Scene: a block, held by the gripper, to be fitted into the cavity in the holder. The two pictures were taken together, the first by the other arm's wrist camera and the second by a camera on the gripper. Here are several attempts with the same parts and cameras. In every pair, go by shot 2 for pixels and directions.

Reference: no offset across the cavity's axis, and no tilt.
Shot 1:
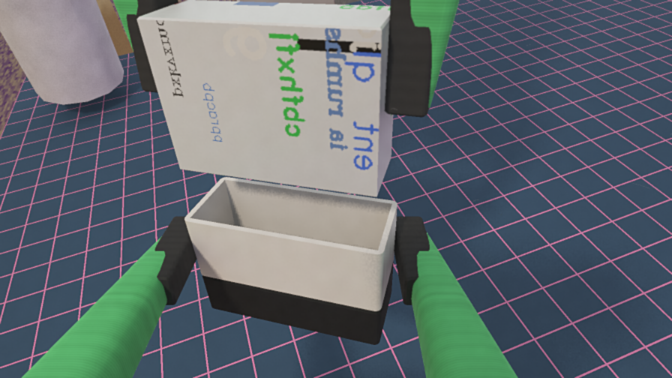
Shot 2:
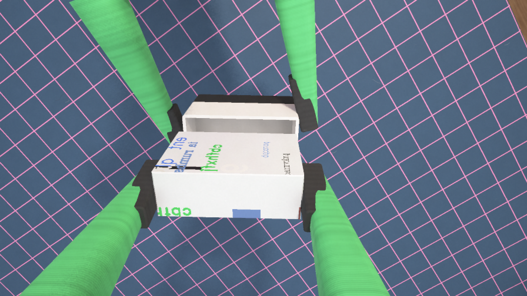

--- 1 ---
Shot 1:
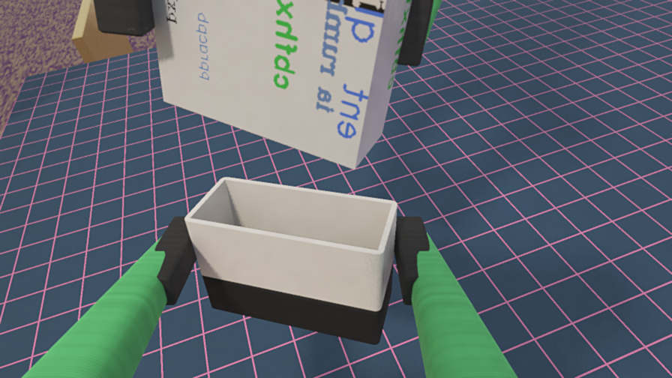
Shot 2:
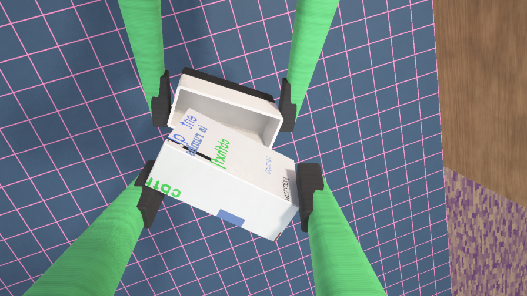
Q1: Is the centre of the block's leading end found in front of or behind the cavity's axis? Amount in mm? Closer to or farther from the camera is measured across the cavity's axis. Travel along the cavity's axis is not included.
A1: Behind, 2.7 mm
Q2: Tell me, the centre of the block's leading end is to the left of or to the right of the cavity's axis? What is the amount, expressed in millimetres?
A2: Right, 2.0 mm
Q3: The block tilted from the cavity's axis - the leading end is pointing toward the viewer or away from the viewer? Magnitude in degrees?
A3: Away, 4 degrees
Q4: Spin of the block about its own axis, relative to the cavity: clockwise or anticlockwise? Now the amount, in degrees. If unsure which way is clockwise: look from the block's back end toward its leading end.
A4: Clockwise, 8 degrees
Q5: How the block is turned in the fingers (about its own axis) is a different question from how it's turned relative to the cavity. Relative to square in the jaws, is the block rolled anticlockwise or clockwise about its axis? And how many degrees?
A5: Clockwise, 28 degrees
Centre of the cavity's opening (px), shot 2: (226, 122)
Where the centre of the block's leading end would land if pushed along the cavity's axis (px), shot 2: (231, 126)

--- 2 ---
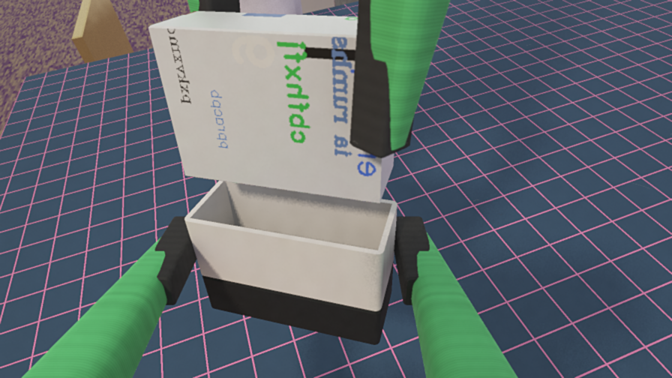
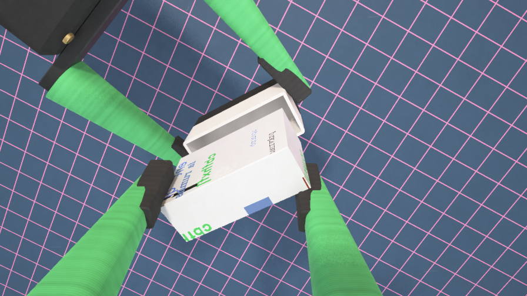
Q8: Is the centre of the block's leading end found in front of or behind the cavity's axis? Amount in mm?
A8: Behind, 0.7 mm
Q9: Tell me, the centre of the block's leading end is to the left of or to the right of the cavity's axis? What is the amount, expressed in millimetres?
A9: Left, 0.2 mm
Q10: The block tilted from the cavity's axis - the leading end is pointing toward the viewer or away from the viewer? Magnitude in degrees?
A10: Toward, 2 degrees
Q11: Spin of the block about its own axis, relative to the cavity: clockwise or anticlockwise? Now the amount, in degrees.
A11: 0 degrees
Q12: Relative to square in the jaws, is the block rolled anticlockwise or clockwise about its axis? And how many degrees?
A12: Anticlockwise, 29 degrees
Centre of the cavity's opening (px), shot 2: (243, 137)
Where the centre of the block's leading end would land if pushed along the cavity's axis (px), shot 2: (242, 139)
